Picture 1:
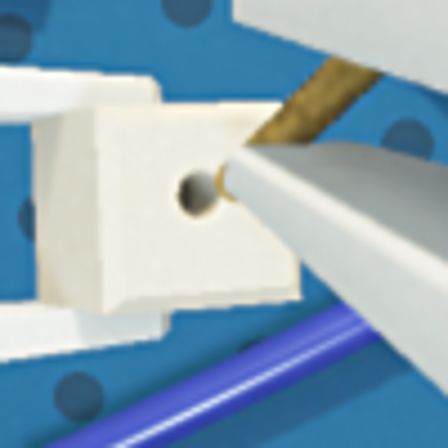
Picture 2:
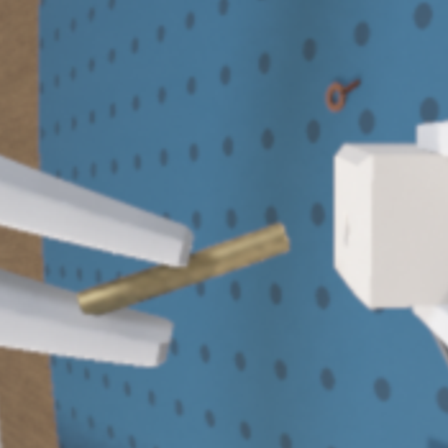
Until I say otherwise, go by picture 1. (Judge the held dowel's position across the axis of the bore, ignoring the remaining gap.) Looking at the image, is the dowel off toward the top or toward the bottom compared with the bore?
It's off toward the top of the image.

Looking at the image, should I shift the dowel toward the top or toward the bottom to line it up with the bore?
Shift it toward the bottom of the image.

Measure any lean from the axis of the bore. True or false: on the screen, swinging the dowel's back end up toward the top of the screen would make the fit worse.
True

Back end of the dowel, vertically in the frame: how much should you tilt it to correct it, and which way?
19°, down
